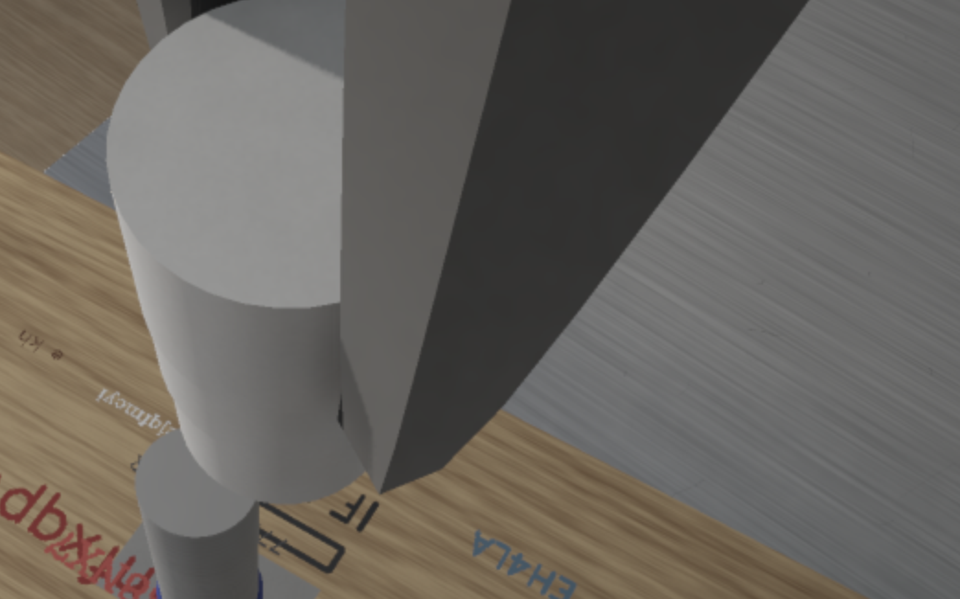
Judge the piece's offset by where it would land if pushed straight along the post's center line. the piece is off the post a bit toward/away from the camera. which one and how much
away, 2 mm
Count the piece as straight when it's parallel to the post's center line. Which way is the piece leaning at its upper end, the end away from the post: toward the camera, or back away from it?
Toward the camera
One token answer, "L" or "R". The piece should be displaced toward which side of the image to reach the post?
L
